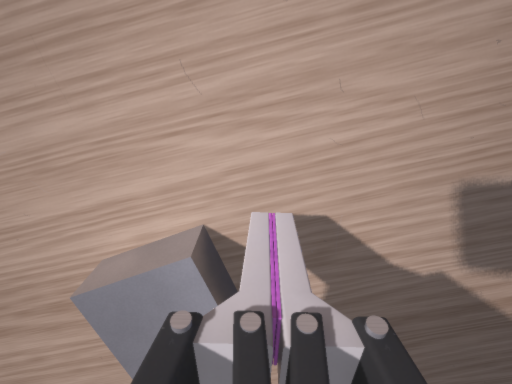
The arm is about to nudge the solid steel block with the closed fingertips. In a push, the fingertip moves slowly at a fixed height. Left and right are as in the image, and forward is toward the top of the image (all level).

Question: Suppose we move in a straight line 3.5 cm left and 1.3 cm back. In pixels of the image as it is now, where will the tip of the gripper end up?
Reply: [179, 264]

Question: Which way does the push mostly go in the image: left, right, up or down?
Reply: left

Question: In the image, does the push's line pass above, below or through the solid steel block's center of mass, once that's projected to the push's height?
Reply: Above it

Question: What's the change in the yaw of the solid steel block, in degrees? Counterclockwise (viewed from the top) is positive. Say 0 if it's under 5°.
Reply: 21
